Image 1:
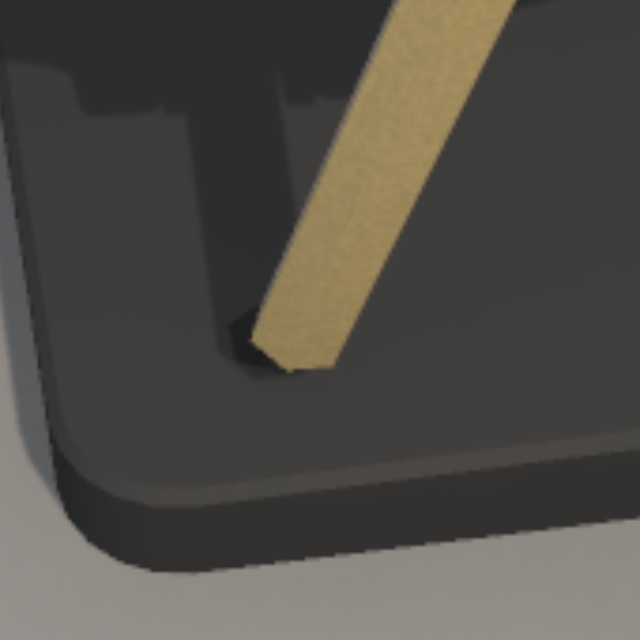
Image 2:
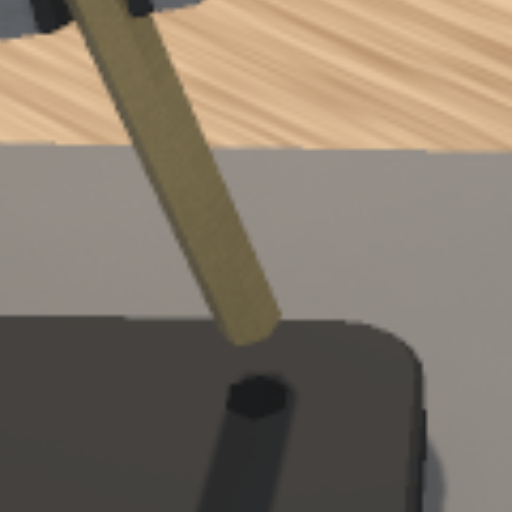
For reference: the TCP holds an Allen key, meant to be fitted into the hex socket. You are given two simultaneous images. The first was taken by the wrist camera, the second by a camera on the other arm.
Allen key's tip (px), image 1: (294, 339)
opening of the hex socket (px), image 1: (273, 336)
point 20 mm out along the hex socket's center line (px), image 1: (280, 143)
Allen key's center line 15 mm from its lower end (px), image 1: (366, 186)
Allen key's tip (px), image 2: (252, 327)
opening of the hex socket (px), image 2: (256, 397)
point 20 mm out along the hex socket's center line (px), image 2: (239, 238)
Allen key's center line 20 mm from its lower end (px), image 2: (180, 167)
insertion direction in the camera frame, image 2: [-0.02, 0.72, 0.69]
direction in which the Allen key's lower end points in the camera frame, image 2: [0.24, 0.70, 0.67]
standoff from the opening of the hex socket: 5.3 mm
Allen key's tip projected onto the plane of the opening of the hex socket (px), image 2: (256, 367)
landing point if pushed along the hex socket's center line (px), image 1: (292, 385)

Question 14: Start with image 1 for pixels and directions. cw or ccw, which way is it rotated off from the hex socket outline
cw

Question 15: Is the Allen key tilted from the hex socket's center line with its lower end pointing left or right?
left

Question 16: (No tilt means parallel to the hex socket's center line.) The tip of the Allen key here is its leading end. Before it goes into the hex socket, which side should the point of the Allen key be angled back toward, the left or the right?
It should be angled back toward the right.

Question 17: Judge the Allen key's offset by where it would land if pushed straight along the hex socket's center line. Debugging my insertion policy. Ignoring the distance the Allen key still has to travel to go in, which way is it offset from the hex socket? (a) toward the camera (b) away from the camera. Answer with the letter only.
a

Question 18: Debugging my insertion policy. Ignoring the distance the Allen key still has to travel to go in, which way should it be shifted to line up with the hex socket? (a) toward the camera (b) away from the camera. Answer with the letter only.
b

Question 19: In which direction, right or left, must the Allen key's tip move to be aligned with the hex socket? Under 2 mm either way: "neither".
neither

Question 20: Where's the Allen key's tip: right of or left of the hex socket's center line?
right

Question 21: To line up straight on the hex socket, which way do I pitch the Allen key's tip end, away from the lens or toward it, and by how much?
Away from the lens, 3°

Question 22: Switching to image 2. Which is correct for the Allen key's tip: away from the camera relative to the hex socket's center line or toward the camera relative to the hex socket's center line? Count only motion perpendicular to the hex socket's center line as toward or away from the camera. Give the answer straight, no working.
away

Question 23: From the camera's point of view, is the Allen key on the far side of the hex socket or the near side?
The far side
